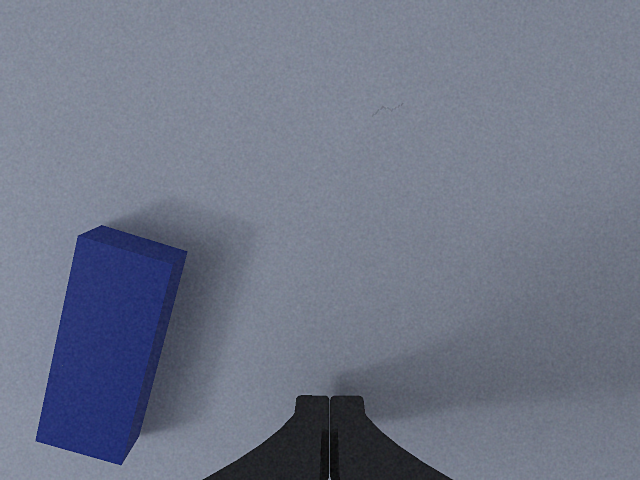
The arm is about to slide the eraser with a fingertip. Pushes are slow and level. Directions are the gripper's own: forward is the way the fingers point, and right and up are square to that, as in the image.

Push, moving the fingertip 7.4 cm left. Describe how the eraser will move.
It slides, and turns clockwise by about 45° (seen from above).
